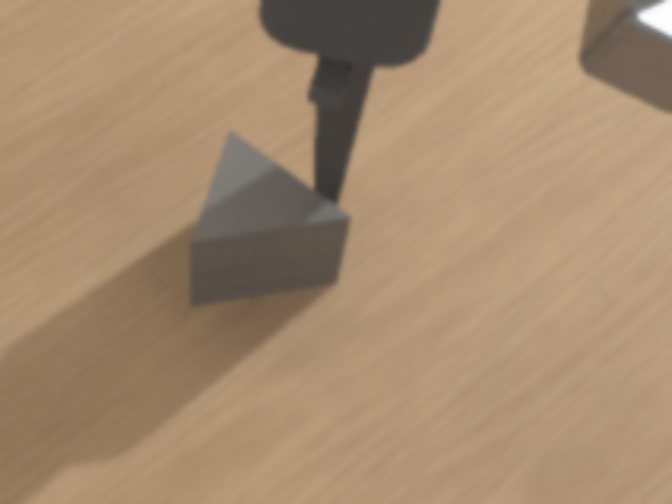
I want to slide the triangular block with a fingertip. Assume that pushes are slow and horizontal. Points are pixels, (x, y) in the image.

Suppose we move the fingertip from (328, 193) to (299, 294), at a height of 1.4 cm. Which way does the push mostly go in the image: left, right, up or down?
down

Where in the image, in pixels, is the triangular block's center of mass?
(253, 230)

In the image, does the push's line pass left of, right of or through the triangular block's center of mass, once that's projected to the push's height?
Right of it

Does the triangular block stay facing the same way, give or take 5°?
No.
